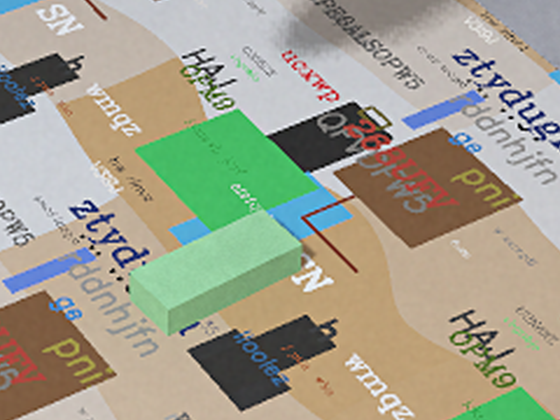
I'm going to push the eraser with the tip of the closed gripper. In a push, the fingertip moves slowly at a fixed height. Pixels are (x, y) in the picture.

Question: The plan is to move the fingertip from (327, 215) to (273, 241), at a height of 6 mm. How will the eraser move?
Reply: It slides along with almost no turn.
